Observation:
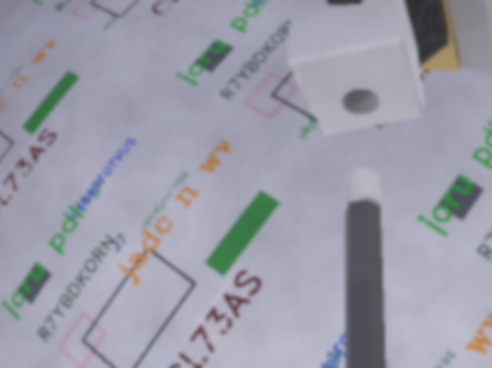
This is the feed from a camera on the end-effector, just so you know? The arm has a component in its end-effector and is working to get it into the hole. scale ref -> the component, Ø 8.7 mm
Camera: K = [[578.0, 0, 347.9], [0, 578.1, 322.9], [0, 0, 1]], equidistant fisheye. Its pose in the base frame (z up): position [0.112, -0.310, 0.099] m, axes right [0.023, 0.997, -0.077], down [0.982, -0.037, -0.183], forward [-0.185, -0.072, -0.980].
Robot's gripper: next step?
It's lined up and straight, so guide it straight in.
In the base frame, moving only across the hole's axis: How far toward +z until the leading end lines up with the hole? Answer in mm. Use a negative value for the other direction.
0
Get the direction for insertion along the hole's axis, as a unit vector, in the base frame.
[-0.98, 0.00, -0.20]
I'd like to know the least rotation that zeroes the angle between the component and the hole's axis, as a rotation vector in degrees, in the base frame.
[0, 0, 0]
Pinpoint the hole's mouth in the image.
(360, 102)
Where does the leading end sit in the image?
(361, 176)
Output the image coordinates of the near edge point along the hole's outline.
(360, 88)
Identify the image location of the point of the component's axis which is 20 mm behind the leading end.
(363, 247)
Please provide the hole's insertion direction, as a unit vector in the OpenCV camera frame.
[-0.01, -0.93, 0.38]
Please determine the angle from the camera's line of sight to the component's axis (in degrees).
53°
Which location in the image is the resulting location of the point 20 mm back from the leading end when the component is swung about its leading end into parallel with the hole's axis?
(363, 247)
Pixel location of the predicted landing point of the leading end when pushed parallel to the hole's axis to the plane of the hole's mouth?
(360, 102)
